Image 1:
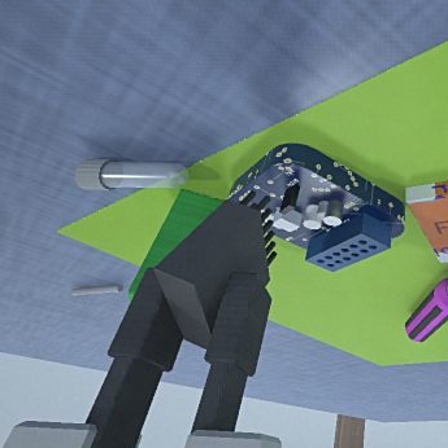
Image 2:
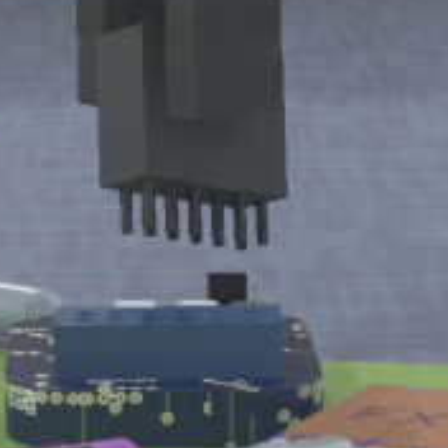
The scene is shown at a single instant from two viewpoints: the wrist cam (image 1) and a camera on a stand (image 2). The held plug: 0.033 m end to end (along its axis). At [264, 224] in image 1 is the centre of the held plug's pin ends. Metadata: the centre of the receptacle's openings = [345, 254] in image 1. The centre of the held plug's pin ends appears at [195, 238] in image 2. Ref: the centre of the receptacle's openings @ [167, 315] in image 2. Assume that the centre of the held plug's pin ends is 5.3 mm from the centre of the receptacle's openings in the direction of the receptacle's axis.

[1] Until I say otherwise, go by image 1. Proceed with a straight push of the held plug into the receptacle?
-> Not yet. Swing the held plug's back end 19° right and 10° farther from the camera, pivoting on its leading end. Roll it 41° clockwise, as seen from its back end. Move the held plug 29.6 mm right and 23.3 mm farther from the camera. Then guide it straight in.
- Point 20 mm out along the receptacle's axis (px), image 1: [338, 308]
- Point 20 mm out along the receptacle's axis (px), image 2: [167, 186]
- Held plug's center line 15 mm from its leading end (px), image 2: [193, 149]
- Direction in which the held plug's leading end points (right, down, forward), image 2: [0.01, 0.99, -0.14]
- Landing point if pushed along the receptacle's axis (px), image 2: [195, 270]
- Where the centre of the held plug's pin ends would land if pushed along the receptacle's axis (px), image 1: [269, 210]
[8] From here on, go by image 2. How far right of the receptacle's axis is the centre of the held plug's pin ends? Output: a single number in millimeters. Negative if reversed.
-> 4.4
